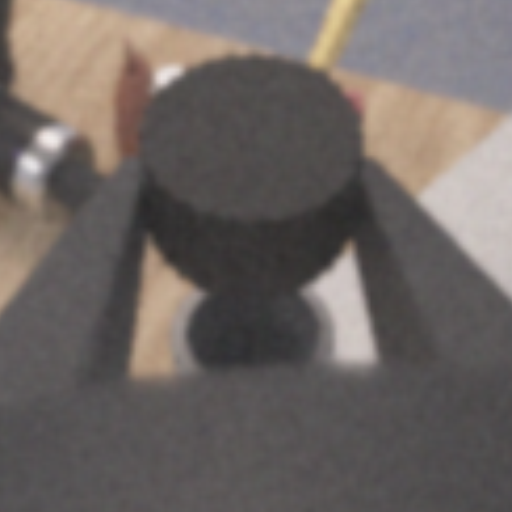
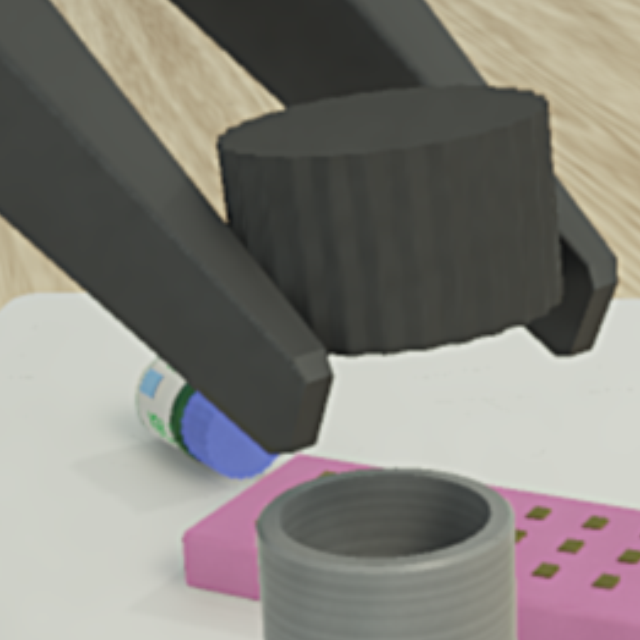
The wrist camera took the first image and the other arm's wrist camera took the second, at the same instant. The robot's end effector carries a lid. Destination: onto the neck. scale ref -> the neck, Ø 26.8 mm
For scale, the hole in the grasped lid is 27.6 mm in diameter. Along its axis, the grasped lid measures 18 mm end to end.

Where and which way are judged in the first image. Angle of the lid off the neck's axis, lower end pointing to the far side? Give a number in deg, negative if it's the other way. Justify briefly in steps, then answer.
If it were straight, the lid would be seen about 42° from end-on
It's seen about 38° from end-on
Its back end leans 42 - 38 = 4° to the near side, so its lower end points to the far side
=> 4

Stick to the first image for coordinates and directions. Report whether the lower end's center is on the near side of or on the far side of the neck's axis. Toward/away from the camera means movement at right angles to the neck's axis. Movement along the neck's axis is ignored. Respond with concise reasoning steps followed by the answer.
The first image: lower end at (249, 214), neck at (252, 331)
The second image: lower end at (401, 307), neck at (384, 514)
Let g be the gap along the axis, d the offset away from the first image's camera, and s the offset to the right in the first image
s ≈ 0.1 mm
In the first image it looks 17.2 mm out along the axis: 0.6 g + 0.8 d = 17.2
In the second image it looks 20.0 mm out along the axis: 0.92 g - 0.32 d - 0.24 s = 20.0
Solving: g = 23.2 mm, d = 4.1 mm
=> Far side

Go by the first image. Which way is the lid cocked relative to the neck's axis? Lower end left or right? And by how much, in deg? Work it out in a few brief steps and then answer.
Lower end at (249, 214)
10 mm back along its center line: (251, 170)
If it were straight, that would be at (248, 167)
The difference has a component of 2.7 px right
At about 7.03 px/mm, that's 2.7 / 7.03 = 0.4 mm
Its back end leans asin(0.4 / 10) = 2° that way, so its lower end points left
=> 2 degrees left
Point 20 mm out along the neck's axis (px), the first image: (250, 250)
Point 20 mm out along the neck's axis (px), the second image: (377, 329)
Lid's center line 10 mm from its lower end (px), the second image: (390, 206)
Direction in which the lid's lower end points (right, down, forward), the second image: [0.12, 0.91, 0.39]
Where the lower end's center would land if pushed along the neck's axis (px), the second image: (408, 526)
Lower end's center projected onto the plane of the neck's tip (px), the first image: (252, 310)
